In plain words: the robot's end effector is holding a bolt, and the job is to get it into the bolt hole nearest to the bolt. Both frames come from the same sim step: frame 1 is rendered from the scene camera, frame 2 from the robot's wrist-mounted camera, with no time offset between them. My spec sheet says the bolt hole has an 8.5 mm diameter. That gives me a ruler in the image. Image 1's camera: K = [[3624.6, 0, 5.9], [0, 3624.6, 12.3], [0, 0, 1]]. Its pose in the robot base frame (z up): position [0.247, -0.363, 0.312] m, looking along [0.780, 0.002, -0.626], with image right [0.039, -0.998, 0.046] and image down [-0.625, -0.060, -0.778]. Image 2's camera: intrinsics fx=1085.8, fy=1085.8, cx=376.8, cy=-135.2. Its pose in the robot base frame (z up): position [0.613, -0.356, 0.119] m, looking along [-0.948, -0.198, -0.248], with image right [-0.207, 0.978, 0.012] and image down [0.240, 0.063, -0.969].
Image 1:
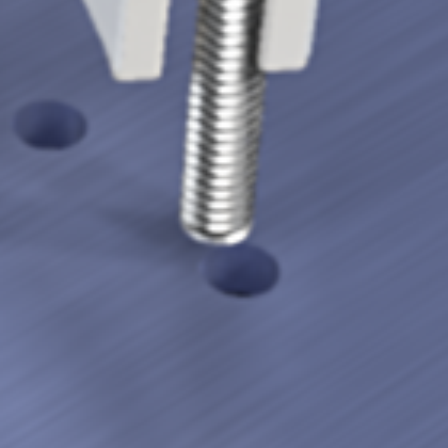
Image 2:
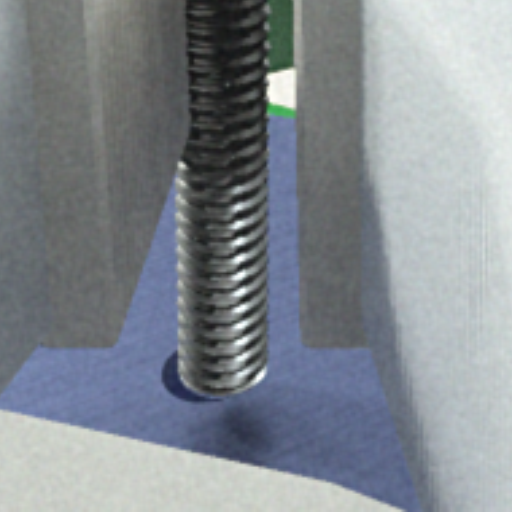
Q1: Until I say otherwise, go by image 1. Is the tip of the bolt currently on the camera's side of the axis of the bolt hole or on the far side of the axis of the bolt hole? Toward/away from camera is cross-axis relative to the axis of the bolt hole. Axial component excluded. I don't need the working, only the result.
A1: far side
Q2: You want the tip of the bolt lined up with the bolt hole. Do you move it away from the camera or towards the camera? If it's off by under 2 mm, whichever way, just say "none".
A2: towards
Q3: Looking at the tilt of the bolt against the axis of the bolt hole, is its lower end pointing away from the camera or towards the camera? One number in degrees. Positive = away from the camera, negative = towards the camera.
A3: 0
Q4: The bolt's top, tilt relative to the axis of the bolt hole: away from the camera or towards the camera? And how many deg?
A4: 0°
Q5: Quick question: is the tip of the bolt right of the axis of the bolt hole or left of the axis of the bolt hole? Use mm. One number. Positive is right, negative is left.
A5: -3.2
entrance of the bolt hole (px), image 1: (240, 269)
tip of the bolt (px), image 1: (216, 221)
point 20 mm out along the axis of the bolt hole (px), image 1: (257, 127)
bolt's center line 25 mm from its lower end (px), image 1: (231, 41)
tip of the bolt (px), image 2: (223, 369)
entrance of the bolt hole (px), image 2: (208, 369)
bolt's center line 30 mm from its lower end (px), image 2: (221, 53)
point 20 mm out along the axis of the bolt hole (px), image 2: (202, 175)
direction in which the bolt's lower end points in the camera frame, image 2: [-0.03, 0.97, 0.25]
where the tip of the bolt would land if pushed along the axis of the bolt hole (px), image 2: (224, 402)
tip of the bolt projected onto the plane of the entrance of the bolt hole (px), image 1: (213, 245)
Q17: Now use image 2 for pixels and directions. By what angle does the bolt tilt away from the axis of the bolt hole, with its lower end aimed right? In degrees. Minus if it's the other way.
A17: -1
